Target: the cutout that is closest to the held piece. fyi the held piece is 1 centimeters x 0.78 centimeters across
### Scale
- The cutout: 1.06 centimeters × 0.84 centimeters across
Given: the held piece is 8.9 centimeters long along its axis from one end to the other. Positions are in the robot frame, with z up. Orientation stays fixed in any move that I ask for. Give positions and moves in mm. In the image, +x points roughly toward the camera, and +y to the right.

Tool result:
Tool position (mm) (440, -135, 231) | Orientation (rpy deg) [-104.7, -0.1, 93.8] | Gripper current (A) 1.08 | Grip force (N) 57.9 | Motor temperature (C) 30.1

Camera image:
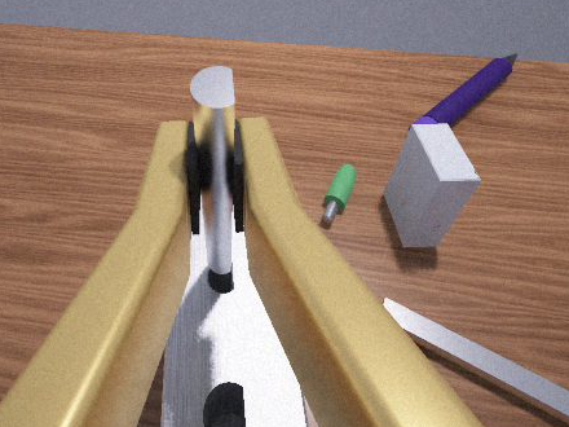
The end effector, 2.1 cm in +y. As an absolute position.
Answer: (440, -114, 231)
